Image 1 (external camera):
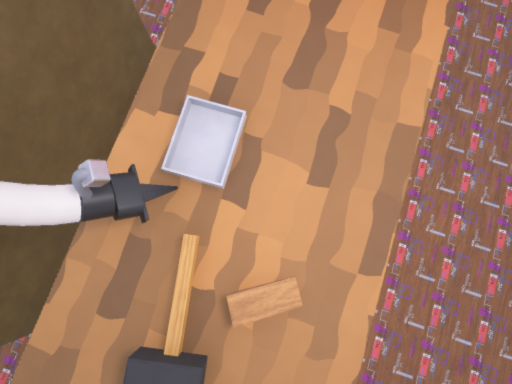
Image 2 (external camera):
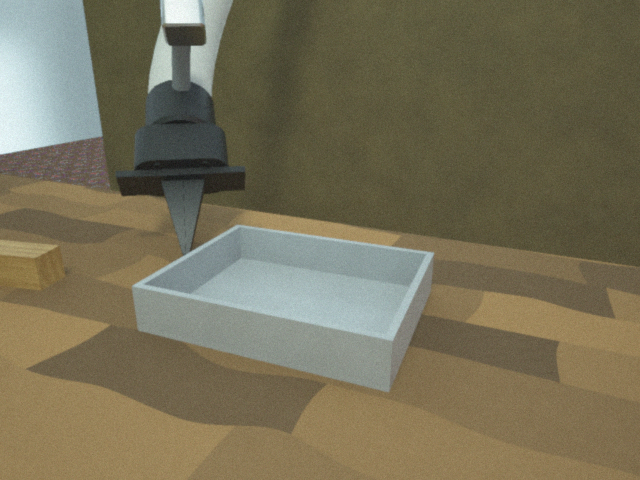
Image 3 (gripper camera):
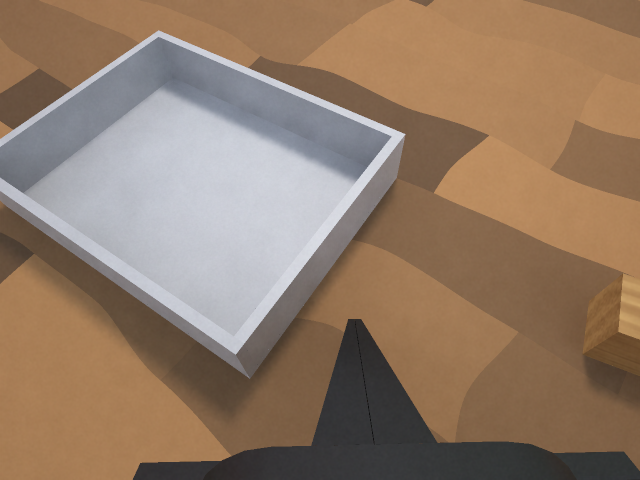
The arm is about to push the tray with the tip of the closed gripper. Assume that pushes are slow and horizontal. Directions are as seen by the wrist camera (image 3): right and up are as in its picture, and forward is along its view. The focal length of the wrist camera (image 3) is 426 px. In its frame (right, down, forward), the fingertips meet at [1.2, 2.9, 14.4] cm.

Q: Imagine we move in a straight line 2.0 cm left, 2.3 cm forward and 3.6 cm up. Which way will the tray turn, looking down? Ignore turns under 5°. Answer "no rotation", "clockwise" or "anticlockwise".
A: anticlockwise
